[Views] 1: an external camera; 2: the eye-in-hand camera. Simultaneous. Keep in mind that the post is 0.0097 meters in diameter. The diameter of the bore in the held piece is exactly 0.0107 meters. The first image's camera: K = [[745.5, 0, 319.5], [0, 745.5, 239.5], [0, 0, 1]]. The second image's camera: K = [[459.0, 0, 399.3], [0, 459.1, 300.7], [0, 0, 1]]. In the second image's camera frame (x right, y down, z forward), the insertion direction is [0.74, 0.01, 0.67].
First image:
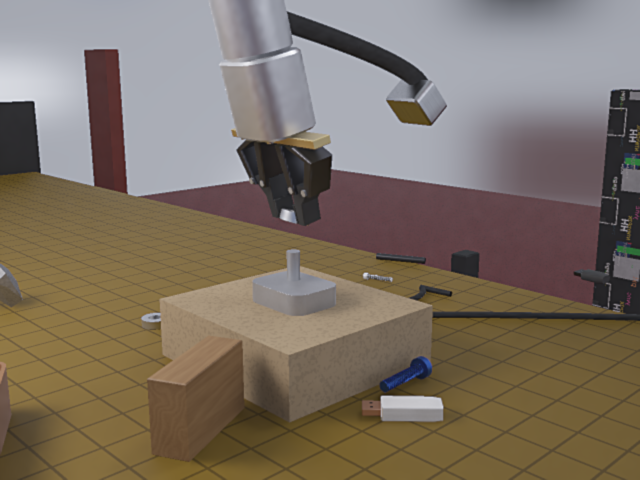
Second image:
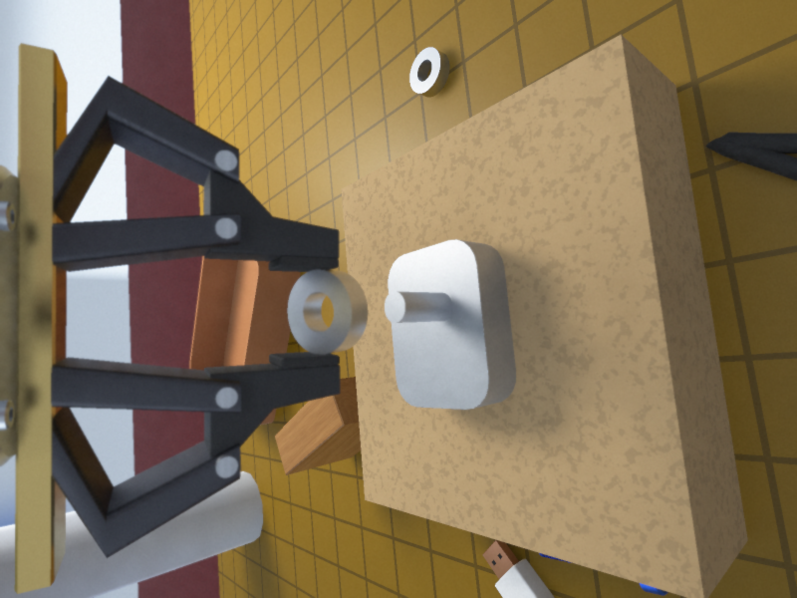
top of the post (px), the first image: [293, 251]
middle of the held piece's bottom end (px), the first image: [294, 221]
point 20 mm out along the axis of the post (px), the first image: [292, 224]
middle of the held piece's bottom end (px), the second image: [335, 311]
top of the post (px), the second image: [394, 307]
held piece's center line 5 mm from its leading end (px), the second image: [323, 311]
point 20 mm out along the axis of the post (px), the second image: [340, 307]
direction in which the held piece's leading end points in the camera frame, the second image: [0.53, -0.02, 0.85]
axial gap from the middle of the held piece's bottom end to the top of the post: 22.0 mm
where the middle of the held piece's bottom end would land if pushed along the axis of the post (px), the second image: [395, 310]
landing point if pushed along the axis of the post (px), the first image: [294, 251]
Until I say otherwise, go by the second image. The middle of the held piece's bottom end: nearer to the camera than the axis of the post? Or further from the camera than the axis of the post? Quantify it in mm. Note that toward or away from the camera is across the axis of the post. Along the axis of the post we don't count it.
nearer, 0.6 mm
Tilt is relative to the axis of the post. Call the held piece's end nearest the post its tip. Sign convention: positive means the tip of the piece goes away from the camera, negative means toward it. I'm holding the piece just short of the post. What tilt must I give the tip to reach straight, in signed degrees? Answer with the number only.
-16
